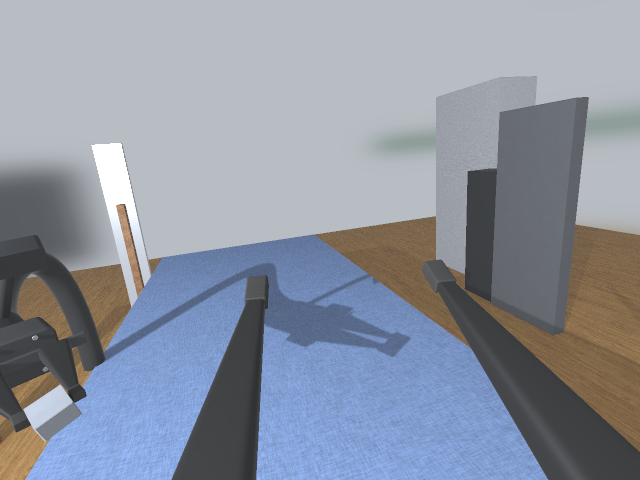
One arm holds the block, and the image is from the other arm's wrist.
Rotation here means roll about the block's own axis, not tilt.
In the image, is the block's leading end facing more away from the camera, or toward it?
toward

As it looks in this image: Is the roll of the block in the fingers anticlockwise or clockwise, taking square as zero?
anticlockwise

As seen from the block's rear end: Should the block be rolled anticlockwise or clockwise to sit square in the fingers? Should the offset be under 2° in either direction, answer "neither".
anticlockwise

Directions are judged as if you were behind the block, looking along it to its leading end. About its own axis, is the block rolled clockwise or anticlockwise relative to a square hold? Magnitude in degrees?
13.8° clockwise

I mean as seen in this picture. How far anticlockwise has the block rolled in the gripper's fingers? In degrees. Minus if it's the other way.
13.8
